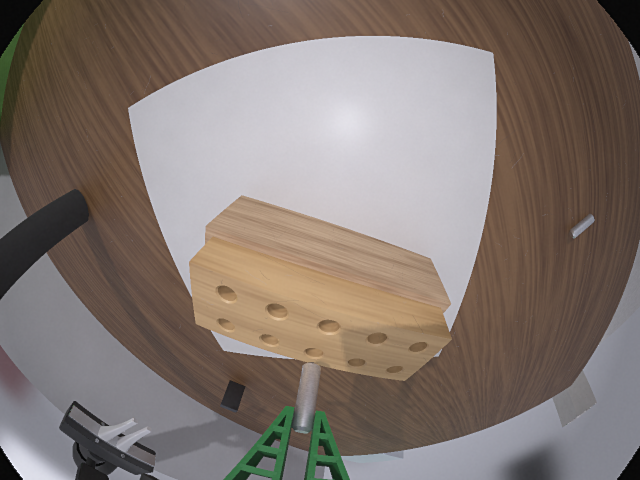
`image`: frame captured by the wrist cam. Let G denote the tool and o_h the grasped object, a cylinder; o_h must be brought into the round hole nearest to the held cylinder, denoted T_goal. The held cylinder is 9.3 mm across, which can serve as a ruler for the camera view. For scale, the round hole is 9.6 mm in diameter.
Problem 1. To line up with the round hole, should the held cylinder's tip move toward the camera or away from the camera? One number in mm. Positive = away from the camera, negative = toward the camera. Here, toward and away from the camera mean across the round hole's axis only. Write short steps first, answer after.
Tip at [312, 364], round hole at [314, 353]
Gap along the axis ≈ 7.7 mm
Pushed straight in, it lands at [314, 352]
Its miss has a component of 1.2 px toward the camera
Scale that way ≈ 0.98 px/mm
Offset = 1.2 / 0.98 = 1.2 mm
Final answer: 1.2
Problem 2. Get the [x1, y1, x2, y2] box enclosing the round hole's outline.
[305, 348, 322, 358]
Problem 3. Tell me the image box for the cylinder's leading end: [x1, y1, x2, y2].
[306, 361, 318, 367]
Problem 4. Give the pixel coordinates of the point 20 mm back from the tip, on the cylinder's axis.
[306, 400]
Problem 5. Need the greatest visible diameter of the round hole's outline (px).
18 px
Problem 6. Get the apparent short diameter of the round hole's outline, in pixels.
9 px
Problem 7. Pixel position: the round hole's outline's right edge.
[322, 355]
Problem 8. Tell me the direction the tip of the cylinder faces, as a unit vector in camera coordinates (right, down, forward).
[0.11, -0.56, 0.82]
